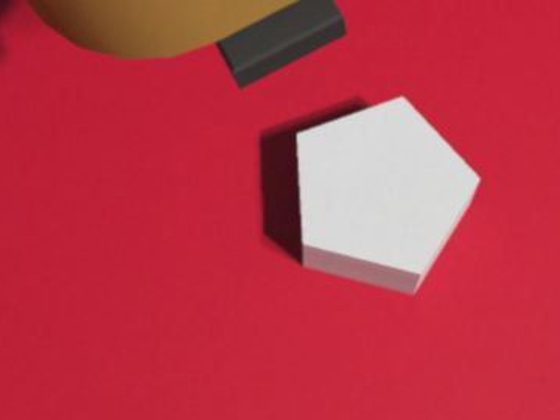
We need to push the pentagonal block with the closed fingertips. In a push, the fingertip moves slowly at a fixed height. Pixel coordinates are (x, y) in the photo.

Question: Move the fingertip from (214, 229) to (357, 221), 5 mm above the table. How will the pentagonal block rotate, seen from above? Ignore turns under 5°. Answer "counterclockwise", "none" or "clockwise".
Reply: counterclockwise
